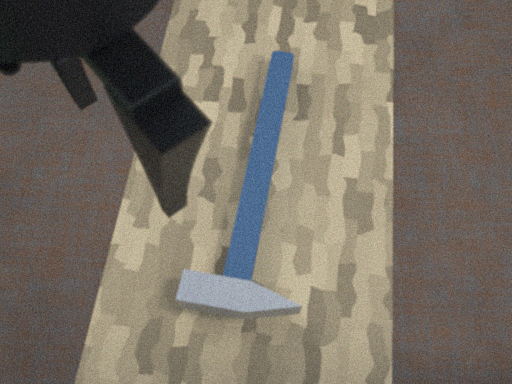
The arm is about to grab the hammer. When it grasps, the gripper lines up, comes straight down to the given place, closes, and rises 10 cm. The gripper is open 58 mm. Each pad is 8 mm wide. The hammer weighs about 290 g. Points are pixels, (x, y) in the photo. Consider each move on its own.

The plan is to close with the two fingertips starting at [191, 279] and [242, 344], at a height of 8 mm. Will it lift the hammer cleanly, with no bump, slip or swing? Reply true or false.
false

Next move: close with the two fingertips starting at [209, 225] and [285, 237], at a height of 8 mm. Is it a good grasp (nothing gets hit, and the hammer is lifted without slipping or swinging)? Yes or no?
Yes

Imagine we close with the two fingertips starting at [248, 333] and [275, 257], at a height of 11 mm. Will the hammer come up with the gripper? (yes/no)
yes
